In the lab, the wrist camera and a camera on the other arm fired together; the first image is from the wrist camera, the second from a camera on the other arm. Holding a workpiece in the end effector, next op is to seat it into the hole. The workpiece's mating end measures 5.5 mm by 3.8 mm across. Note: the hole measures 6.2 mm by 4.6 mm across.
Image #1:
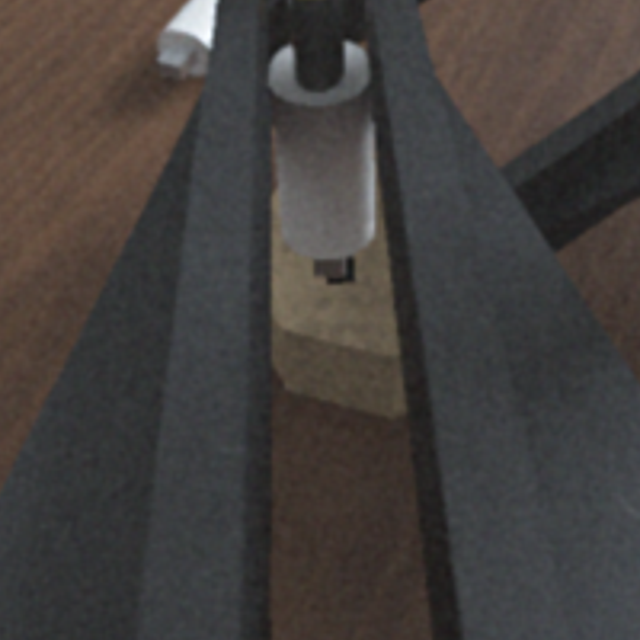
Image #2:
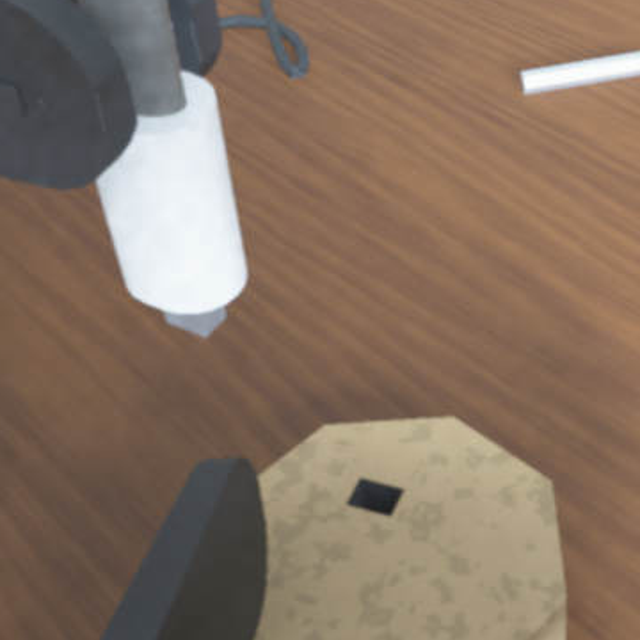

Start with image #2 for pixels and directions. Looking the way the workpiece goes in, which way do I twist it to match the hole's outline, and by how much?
Counterclockwise, 6°
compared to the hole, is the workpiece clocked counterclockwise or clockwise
clockwise
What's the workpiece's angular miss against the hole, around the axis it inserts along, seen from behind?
6 degrees clockwise
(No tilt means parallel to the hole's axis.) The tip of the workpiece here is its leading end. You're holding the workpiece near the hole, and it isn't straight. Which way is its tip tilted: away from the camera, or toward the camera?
away
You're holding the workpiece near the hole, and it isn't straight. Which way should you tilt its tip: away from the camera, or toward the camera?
toward
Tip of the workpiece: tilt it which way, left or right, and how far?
3° to the right
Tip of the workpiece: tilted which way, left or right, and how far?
3° to the left
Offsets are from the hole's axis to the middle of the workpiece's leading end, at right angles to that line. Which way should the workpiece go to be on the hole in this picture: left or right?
right
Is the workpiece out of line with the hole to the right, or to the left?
left
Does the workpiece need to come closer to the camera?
Yes.
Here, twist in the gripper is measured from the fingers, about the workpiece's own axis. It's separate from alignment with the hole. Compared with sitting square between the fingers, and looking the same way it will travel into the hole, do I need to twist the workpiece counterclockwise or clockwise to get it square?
counterclockwise
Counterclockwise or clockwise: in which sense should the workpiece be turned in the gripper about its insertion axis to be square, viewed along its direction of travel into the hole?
Counterclockwise
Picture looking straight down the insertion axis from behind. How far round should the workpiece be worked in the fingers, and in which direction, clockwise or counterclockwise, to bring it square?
6° counterclockwise
